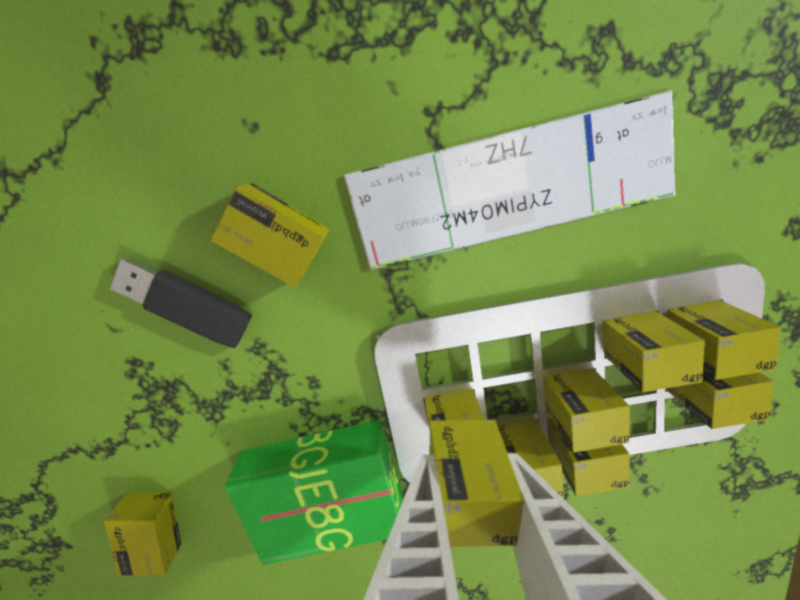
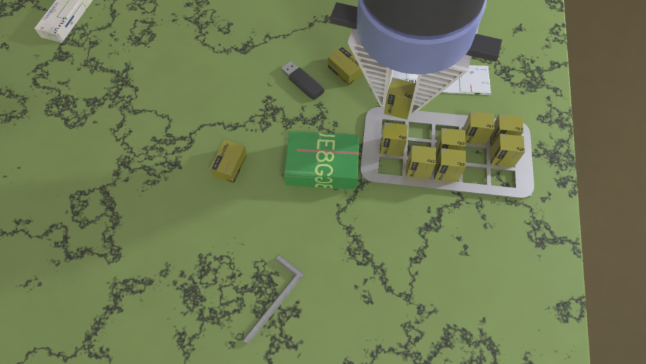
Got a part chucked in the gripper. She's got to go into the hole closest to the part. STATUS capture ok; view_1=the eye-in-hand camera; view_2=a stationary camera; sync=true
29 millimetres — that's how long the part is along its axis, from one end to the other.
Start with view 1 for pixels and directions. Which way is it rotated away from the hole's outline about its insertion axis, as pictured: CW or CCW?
CW
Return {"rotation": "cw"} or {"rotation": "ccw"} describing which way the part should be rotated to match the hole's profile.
{"rotation": "ccw"}
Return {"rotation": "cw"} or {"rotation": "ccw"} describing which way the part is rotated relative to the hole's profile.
{"rotation": "cw"}
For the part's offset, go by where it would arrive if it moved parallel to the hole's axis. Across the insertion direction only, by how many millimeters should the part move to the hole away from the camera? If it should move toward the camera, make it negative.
-5.3 mm
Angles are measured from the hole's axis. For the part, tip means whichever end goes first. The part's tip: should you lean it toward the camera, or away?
away
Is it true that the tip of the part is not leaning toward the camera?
No
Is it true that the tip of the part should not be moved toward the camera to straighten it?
Yes
